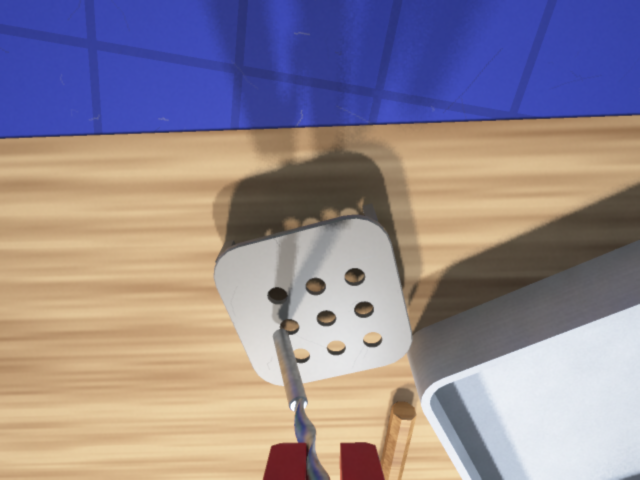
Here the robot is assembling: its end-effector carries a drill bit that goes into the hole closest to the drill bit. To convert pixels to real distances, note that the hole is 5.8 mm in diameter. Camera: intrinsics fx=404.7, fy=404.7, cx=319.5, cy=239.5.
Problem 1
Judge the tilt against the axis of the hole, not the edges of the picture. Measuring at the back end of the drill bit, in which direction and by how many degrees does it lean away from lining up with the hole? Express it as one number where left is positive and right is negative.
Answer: -14°

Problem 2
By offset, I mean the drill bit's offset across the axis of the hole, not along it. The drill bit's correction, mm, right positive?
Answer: 2.4 mm
